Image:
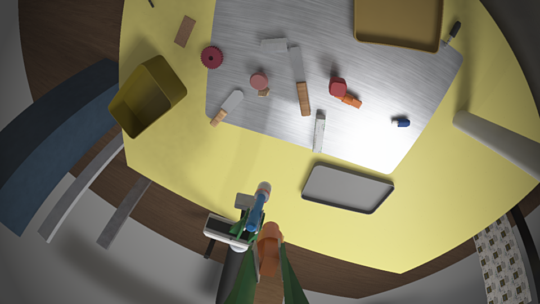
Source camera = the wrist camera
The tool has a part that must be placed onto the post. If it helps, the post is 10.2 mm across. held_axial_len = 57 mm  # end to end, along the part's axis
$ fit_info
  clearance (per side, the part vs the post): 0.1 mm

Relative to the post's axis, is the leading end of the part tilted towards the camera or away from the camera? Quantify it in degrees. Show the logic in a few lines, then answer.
Leading end at [270, 229]
50 mm back along its center line: [269, 261]
If it were straight, that would be at [262, 269]
The difference has a component of 9.2 px towards the camera
At about 1.09 px/mm, that's 9.2 / 1.09 = 8.4 mm
Its tail end leans asin(8.4 / 50) = 10° that way, so its leading end points away from the camera
Answer: 10° away

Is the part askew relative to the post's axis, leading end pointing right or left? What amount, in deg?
3° left

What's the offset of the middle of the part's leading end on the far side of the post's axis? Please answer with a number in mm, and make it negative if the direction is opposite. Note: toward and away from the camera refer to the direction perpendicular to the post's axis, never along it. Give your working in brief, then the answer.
Leading end at [270, 229], post at [250, 228]
Gap along the axis ≈ 2.9 mm
Pushed straight on, it lands at [271, 227]
Its miss has a component of 6.2 px towards the camera
Scale that way ≈ 0.94 px/mm
Offset = 6.2 / 0.94 = 6.6 mm
Answer: -6.6

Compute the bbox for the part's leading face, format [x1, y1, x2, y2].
[262, 221, 279, 236]

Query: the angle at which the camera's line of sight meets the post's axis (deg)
35

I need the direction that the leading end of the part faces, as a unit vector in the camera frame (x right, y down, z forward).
[0.02, -0.07, 1.00]

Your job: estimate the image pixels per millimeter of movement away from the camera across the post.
0.9

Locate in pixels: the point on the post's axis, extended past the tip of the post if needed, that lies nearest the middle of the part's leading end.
[249, 229]
